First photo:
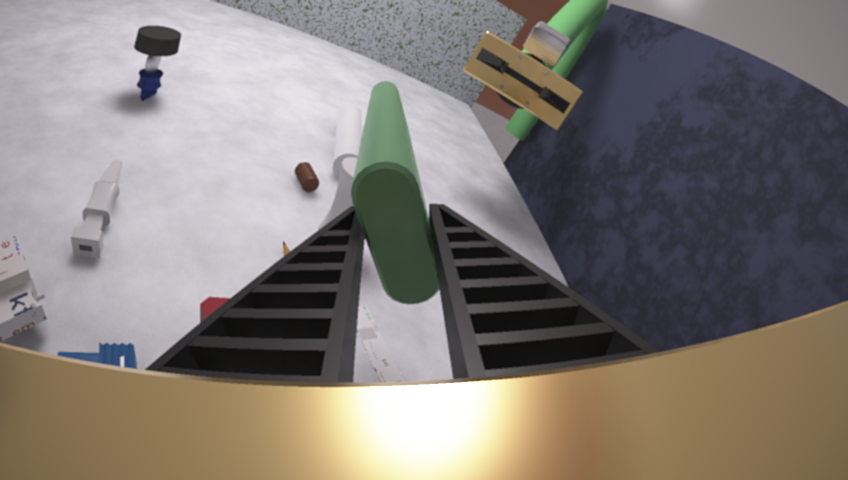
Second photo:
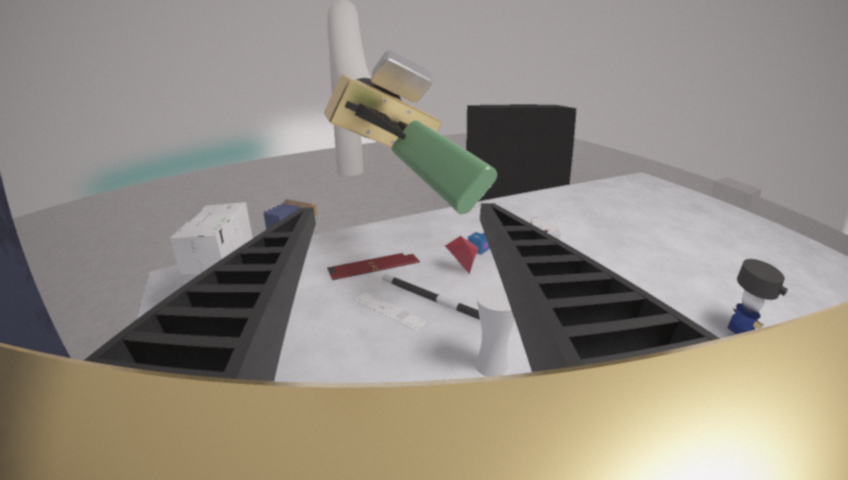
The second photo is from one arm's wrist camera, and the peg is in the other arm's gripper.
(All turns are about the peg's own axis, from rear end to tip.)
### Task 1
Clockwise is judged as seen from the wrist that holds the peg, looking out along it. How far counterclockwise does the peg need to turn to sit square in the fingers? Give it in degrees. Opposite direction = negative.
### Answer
-13
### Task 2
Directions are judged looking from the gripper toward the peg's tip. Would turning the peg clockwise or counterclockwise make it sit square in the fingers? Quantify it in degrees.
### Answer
Clockwise, 13 degrees
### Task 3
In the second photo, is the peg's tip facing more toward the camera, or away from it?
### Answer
Toward
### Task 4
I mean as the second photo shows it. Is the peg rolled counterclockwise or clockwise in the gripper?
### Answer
Clockwise
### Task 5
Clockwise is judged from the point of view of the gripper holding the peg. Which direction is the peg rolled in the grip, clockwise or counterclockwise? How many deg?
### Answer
Counterclockwise, 13 degrees
